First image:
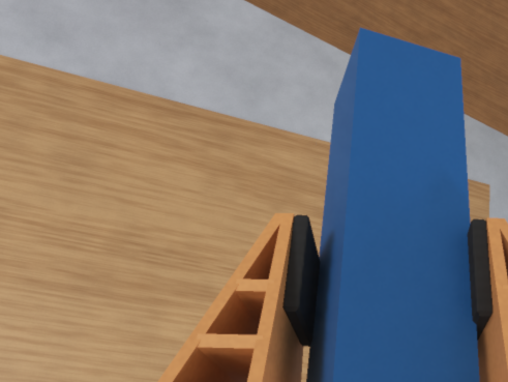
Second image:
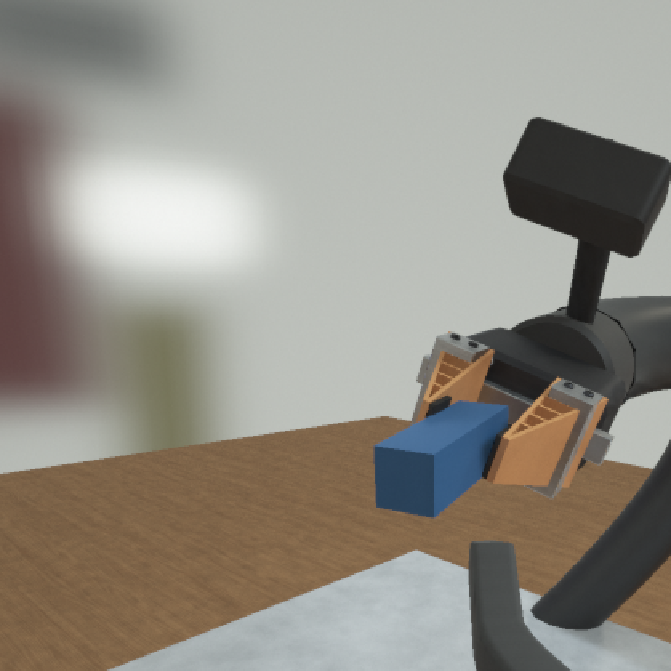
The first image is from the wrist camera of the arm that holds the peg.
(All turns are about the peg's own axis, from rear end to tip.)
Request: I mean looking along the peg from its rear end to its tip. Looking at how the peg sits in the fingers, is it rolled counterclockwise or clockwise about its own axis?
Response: Clockwise
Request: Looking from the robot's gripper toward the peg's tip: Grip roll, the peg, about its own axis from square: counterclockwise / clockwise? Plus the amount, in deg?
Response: Clockwise, 18°
